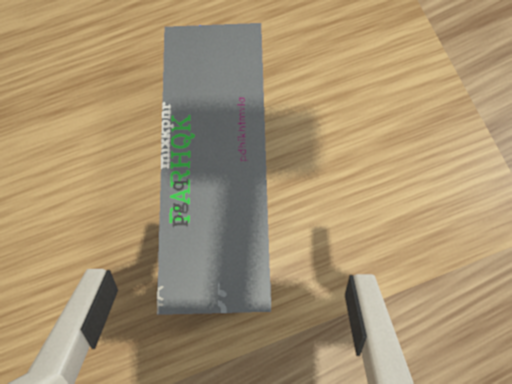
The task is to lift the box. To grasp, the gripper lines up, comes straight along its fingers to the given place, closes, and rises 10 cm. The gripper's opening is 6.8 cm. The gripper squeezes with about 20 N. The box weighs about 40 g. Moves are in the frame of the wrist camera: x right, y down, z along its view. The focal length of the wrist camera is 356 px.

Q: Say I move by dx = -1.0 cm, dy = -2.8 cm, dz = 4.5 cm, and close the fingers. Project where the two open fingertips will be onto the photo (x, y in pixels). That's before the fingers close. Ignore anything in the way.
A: (132, 187) and (294, 189)

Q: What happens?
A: It's held firmly, and lifts cleanly.

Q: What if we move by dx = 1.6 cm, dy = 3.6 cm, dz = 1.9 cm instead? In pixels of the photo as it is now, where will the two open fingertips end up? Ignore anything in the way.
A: (181, 370) and (378, 375)

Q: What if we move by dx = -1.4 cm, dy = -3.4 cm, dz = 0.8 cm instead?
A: (81, 167) and (296, 170)

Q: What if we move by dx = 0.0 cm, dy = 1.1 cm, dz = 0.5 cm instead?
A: (121, 312) and (342, 317)

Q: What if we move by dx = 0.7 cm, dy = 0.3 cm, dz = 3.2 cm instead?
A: (165, 267) and (342, 270)

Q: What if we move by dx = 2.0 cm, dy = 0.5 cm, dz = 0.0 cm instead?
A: (182, 297) and (415, 302)

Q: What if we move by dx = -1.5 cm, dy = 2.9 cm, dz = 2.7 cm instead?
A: (103, 340) and (286, 345)
